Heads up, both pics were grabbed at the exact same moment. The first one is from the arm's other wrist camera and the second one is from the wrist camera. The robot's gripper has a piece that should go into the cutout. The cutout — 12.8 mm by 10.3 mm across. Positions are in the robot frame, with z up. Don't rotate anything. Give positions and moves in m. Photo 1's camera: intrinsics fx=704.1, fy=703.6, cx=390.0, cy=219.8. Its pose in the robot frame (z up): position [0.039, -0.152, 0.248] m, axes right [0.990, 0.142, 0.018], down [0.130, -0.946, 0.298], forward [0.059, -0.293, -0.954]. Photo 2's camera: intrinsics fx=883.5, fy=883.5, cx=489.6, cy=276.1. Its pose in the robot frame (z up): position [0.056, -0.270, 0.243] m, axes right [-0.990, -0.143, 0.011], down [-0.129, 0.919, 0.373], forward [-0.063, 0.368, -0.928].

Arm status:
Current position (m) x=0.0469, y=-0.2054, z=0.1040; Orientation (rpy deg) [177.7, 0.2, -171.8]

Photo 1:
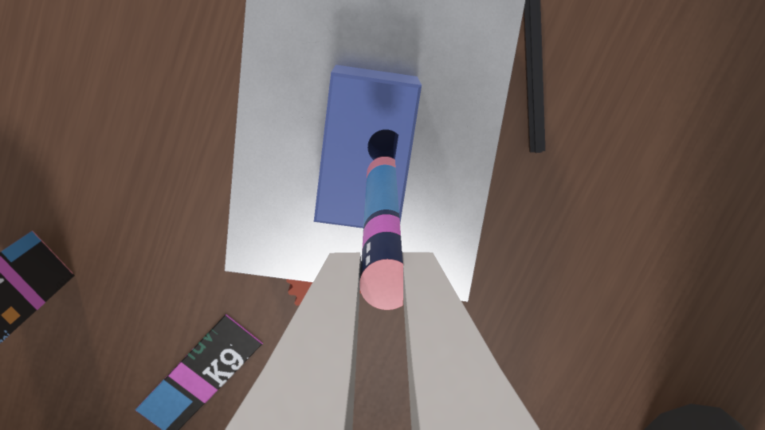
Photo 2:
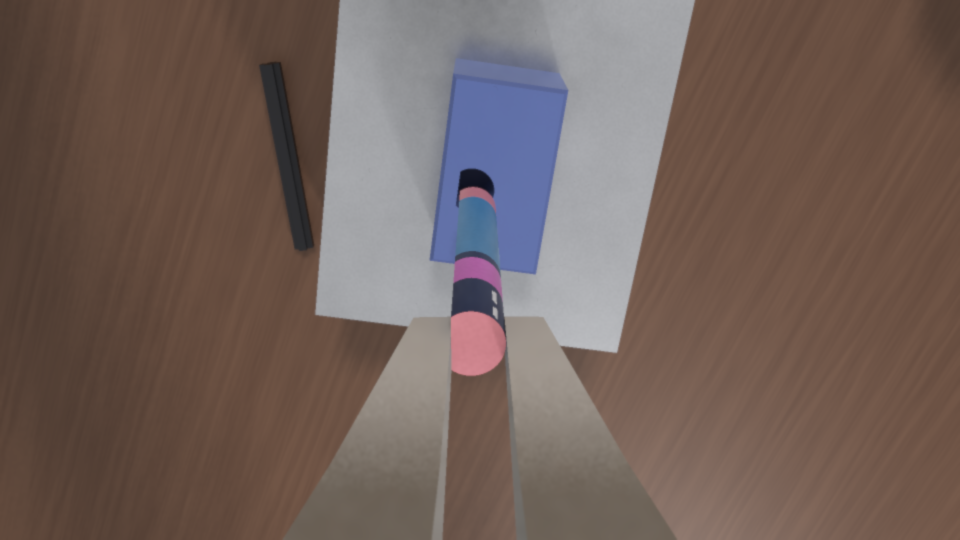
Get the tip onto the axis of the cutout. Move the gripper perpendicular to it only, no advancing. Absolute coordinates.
x=0.0470, y=-0.2022, z=0.1040
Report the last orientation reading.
[177.7, 0.2, -171.8]
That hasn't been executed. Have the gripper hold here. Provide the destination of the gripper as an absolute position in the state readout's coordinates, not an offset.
x=0.0469, y=-0.2054, z=0.1040
